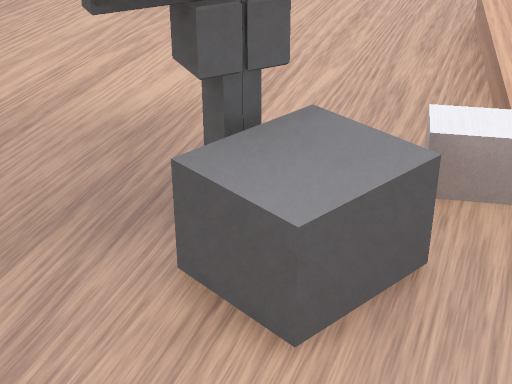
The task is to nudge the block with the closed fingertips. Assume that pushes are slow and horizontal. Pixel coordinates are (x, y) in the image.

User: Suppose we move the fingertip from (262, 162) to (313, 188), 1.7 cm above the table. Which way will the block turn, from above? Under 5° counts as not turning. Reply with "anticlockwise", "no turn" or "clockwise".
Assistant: clockwise
